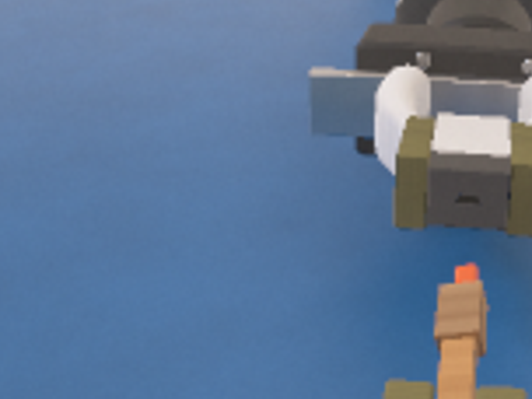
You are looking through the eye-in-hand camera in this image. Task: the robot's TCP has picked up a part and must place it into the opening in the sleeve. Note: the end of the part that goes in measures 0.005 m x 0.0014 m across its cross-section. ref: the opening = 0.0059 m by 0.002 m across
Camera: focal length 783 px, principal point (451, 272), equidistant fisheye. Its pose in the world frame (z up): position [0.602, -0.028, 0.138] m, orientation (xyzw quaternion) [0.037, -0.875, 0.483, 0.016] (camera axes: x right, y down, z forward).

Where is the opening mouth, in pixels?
(467, 200)
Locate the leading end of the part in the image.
(465, 267)
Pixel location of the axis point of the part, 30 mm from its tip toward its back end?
(458, 368)
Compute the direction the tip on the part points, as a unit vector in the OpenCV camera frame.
[0.06, -0.64, 0.76]
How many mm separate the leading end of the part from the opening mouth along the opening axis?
22.2 mm
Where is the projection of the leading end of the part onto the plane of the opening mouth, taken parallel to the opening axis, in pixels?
(468, 220)
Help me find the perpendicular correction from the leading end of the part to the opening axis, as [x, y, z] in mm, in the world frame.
[0.7, -0.1, 5.6]
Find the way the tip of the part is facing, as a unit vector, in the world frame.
[0.00, -0.99, 0.14]
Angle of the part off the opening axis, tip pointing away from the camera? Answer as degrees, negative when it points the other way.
-9
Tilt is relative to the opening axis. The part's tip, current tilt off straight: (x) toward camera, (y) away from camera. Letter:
x
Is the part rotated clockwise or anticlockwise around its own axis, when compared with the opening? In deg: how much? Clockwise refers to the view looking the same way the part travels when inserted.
Hard to tell from this view: somewhere between 2° anticlockwise and 46° anticlockwise. A closer look or another angle would help.
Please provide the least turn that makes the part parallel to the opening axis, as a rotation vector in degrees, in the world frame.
[9, 0, 0]
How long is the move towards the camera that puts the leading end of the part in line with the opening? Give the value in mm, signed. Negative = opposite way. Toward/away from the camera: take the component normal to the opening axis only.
5.6
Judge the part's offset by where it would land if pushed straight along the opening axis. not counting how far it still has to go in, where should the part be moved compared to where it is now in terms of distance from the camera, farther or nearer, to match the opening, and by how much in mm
nearer, 5.6 mm
